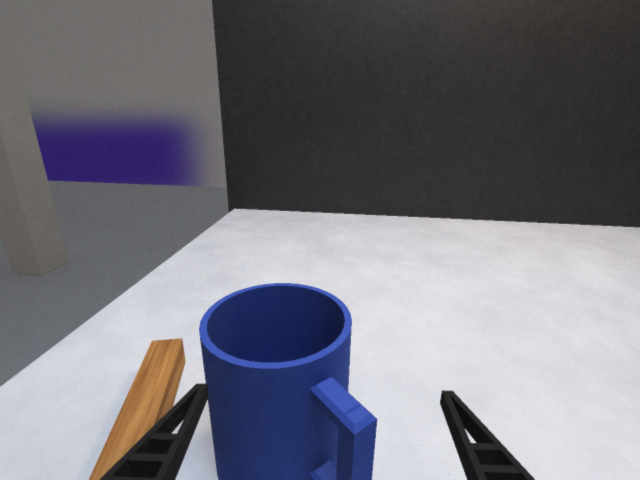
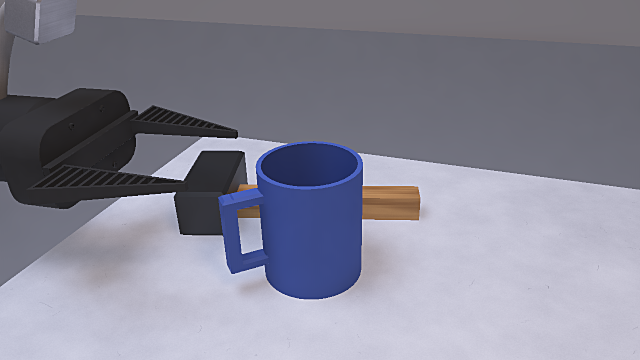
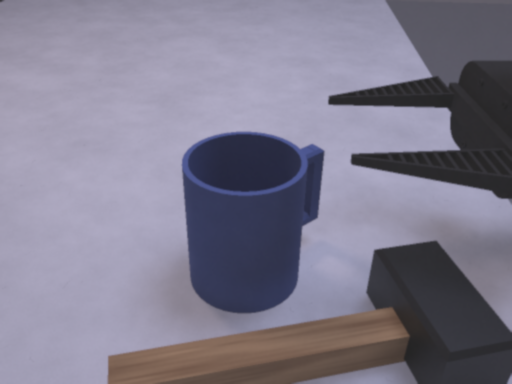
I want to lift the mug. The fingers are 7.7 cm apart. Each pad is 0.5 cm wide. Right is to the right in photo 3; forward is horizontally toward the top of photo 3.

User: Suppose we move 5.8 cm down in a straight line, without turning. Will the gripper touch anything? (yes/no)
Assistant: yes
